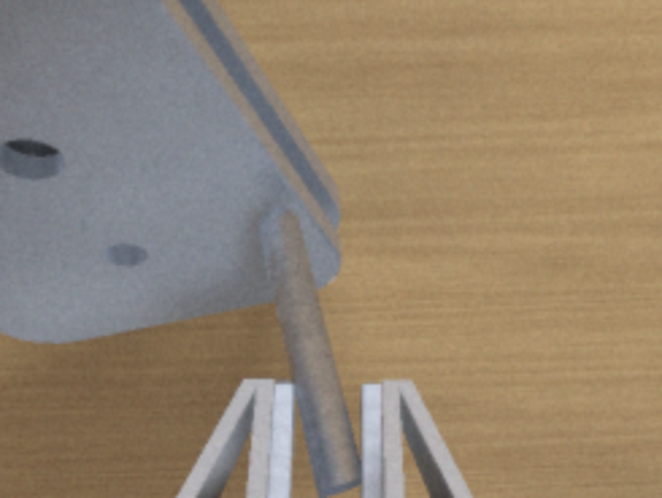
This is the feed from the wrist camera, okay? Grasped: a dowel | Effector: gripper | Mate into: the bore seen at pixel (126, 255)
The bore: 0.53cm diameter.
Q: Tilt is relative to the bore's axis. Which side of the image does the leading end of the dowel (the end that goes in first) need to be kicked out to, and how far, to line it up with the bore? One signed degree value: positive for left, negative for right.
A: -15°

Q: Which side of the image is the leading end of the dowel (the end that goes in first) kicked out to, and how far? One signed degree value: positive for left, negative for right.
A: 15°

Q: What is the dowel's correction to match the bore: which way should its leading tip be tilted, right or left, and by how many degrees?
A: Right, 15 degrees

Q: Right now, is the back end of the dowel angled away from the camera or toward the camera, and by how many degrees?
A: Away from the camera, 5 degrees

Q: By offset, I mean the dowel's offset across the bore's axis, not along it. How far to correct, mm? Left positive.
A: 16.5 mm

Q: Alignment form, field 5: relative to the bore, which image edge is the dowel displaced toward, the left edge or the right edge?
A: Right edge

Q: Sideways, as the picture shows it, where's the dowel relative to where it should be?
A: Too far right

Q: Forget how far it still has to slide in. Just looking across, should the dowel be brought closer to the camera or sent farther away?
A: farther away

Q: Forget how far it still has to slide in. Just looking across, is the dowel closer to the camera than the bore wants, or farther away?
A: closer

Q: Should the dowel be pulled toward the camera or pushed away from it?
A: pushed
